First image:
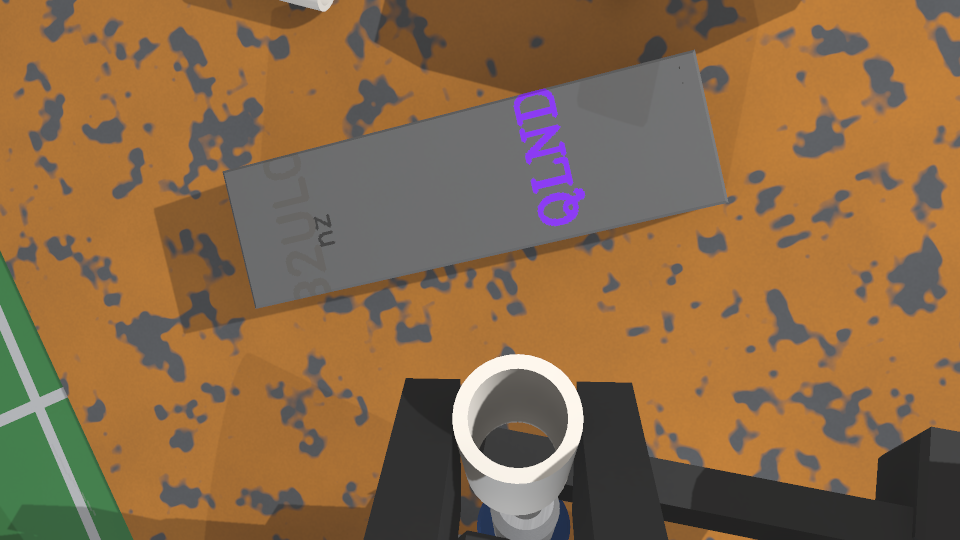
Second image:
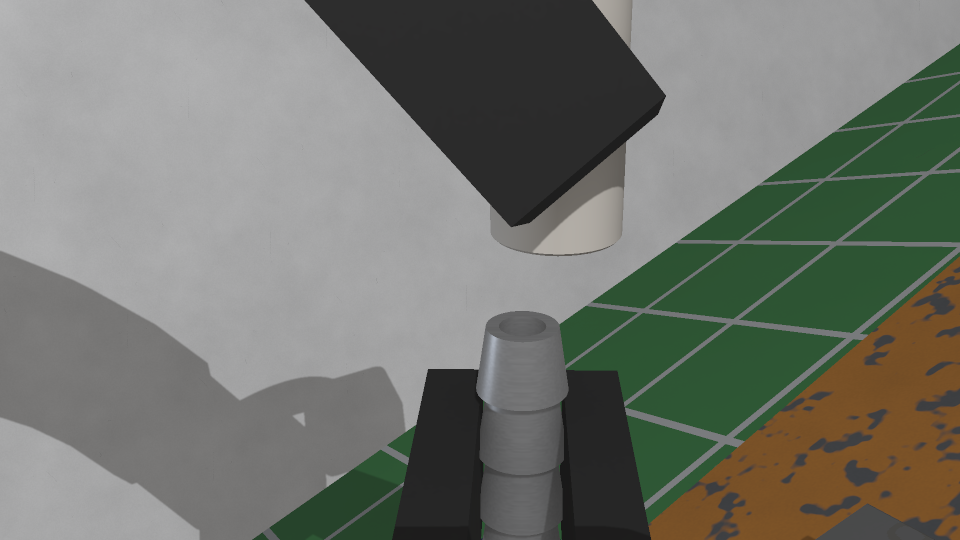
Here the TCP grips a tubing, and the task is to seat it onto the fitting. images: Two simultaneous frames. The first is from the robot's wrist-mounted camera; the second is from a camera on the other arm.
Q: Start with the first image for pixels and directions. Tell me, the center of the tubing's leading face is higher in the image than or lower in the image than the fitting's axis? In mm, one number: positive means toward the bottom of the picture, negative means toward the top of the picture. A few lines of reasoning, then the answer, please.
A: Leading end at (517, 462), fitting at (525, 500)
Gap along the axis ≈ 9.2 mm
Pushed straight on, it lands at (516, 473)
Its miss has a component of 27.2 px toward the top of the picture
Scale that way ≈ 7.71 px/mm
Offset = 27.2 / 7.71 = 3.5 mm
Answer: -3.5
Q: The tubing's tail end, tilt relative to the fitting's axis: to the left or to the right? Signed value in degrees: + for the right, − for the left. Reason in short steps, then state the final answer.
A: Leading end at (517, 462)
20 mm back along its center line: (517, 430)
If it were straight, that would be at (517, 430)
The difference has a component of 0.0 px to the right
At about 9.56 px/mm, that's 0.0 / 9.56 = 0.0 mm
Its tail end leans asin(0.0 / 20) = 0° that way
Answer: 0
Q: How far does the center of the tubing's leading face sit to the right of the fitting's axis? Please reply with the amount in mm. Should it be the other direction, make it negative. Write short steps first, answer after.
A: Leading end at (517, 462), fitting at (525, 500)
Gap along the axis ≈ 9.2 mm
Pushed straight on, it lands at (516, 473)
Its miss has a component of 8.3 px to the left
Scale that way ≈ 7.61 px/mm
Offset = 8.3 / 7.61 = 1.1 mm
Answer: -1.1
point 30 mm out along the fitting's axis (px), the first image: (528, 462)
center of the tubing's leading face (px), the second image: (555, 233)
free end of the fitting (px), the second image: (522, 326)
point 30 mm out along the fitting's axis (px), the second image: (524, 21)
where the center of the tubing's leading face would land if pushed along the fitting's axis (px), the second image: (554, 318)
